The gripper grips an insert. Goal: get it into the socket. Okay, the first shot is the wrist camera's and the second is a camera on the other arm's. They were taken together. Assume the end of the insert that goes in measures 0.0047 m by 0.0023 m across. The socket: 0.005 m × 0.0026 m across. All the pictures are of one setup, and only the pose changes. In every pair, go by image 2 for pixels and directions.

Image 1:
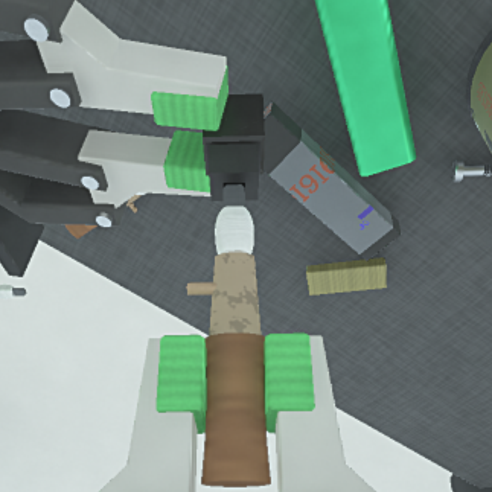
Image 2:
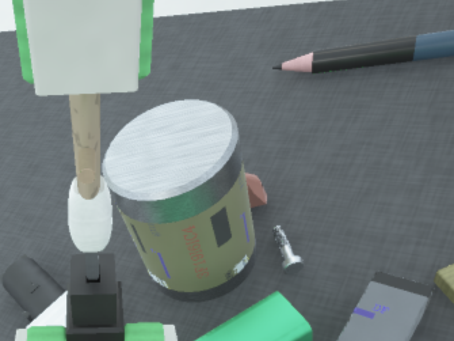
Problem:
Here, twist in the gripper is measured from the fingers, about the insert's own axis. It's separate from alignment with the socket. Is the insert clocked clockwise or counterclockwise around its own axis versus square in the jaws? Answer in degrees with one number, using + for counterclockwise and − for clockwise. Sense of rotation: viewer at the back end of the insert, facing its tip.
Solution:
0
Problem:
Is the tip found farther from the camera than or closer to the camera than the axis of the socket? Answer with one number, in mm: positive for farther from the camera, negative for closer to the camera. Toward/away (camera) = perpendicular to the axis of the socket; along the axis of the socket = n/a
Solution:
0
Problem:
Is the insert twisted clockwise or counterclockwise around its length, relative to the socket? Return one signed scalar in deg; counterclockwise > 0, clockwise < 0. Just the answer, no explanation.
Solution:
0
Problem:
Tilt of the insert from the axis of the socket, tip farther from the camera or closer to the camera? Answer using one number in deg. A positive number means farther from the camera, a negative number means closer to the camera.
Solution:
0
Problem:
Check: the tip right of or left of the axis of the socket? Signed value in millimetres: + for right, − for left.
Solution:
0
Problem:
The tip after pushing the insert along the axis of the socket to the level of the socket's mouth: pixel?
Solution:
(92, 273)

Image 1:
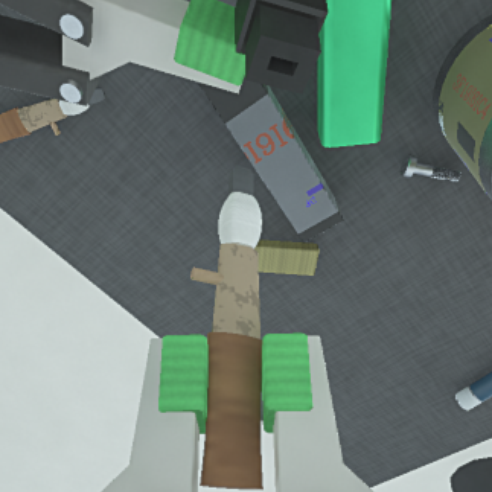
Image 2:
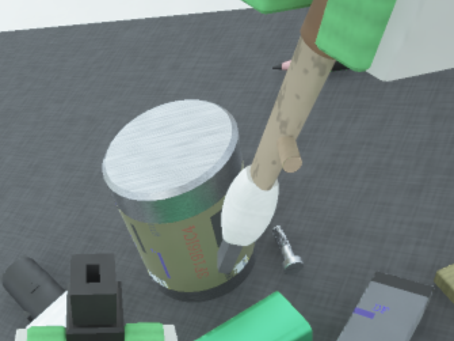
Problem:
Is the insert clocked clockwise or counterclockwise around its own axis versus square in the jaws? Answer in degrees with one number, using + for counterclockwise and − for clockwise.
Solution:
-25
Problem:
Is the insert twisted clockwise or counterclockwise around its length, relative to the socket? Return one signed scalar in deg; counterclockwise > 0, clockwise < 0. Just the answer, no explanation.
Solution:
-7
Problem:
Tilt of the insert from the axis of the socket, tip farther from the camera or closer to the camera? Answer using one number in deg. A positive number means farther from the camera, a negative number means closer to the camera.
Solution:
-2
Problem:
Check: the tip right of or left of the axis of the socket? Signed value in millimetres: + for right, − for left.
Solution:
24
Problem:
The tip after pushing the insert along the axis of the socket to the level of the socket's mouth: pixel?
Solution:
(221, 270)

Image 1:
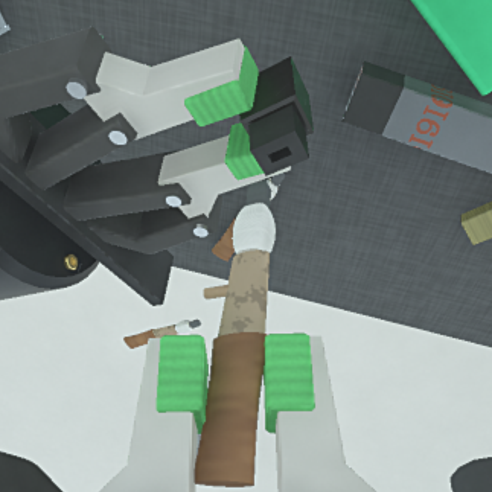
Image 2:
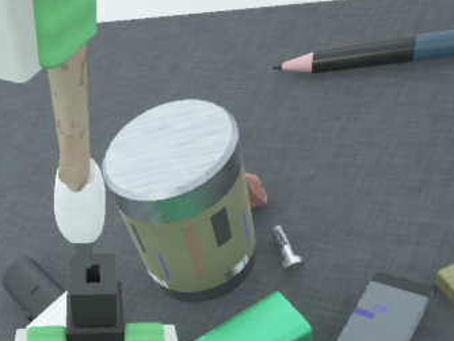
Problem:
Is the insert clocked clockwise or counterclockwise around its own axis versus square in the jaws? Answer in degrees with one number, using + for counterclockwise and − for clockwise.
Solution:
25
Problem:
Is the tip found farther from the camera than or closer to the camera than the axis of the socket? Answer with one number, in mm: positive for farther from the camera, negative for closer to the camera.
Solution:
-5
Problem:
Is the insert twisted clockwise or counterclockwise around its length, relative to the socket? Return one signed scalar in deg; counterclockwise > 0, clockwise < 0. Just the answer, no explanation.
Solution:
-2
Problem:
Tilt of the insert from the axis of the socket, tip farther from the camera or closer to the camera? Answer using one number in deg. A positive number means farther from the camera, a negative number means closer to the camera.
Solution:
9
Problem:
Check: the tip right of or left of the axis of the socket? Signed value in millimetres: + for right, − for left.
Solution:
-1
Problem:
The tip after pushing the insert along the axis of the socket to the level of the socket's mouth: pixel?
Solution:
(87, 291)
